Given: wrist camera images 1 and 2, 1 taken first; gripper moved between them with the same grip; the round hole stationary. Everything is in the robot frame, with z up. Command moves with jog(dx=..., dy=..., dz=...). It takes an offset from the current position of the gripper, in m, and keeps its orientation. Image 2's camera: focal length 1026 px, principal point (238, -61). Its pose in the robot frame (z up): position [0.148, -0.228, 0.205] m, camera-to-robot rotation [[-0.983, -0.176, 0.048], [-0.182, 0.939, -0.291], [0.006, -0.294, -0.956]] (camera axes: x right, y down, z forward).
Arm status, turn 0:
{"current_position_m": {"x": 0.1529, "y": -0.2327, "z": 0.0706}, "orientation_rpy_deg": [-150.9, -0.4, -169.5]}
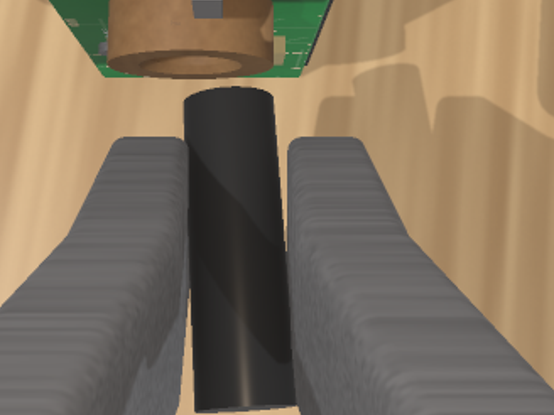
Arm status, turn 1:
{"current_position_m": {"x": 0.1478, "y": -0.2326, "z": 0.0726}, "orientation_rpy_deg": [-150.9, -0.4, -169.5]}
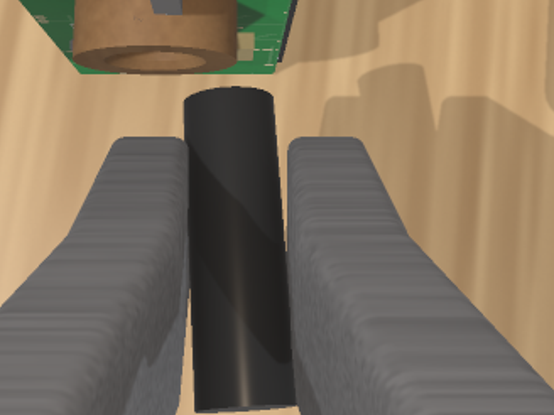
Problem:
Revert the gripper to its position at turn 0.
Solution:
jog(dx=0.0051, dy=-0.0001, dz=-0.0020)
